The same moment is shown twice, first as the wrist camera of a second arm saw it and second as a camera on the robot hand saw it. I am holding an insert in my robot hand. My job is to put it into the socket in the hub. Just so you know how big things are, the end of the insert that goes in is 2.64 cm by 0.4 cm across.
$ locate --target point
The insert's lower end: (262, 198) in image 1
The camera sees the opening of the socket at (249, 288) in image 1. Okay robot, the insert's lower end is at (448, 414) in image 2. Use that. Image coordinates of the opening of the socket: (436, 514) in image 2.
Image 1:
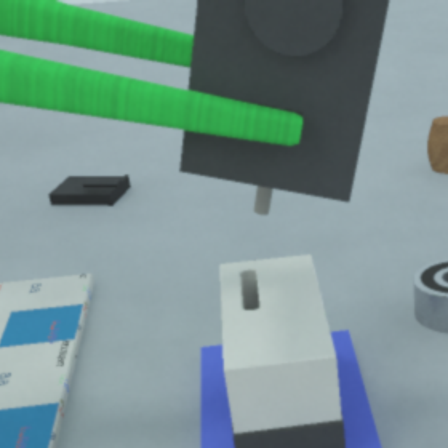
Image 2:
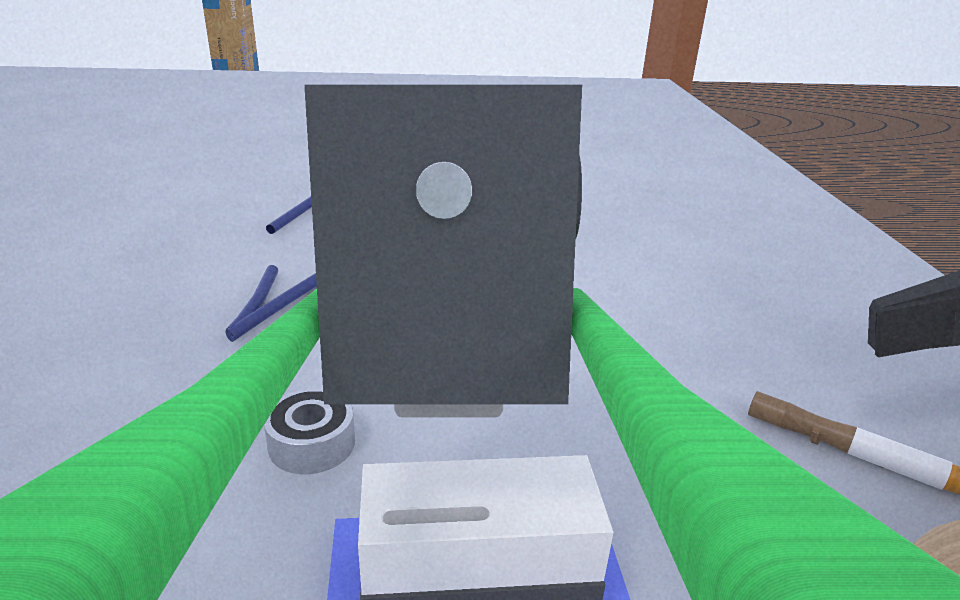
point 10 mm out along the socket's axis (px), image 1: (245, 255)
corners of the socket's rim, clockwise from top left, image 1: (239, 269), (255, 268), (260, 308), (243, 310)
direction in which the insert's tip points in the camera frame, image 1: [-0.21, 0.85, 0.49]
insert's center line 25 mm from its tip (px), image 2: (448, 314)
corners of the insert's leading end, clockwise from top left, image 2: (398, 410), (499, 410), (500, 417), (397, 417)
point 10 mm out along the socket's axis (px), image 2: (436, 485)
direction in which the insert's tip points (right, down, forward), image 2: [0.00, 0.96, 0.27]
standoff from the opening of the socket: 26.8 mm
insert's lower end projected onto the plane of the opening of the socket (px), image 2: (447, 494)
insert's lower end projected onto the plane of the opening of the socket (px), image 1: (273, 290)
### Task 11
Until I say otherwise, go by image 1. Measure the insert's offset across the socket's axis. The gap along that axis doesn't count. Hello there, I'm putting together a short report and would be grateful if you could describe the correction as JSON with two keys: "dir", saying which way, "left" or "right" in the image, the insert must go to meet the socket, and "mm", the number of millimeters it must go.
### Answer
{"dir": "left", "mm": 6.6}
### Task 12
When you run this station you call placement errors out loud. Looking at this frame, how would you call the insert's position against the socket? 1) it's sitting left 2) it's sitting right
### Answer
2
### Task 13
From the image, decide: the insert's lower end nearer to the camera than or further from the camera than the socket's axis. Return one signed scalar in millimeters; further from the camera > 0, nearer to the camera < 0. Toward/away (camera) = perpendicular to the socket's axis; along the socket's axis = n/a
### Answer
-3.2
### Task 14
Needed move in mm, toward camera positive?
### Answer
-3.2 mm
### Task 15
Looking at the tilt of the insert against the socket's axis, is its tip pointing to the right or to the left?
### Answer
left
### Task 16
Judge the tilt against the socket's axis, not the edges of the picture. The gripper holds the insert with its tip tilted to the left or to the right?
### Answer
The tip is tilted to the left.
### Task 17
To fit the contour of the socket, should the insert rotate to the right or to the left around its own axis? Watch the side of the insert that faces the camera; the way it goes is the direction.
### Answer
right
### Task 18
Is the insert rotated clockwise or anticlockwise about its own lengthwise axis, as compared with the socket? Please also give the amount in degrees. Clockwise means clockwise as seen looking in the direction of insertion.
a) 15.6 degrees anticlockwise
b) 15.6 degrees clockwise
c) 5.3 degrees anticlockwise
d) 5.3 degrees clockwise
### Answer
d
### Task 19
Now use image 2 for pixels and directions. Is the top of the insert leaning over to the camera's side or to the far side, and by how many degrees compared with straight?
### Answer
To the far side, 14.8 degrees.
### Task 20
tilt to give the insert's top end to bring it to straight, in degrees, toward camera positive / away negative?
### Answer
+14.8°
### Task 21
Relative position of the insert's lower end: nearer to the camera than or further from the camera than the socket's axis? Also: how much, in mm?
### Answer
6.8 mm further
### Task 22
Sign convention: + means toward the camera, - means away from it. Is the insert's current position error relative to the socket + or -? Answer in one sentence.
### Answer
The error is -.
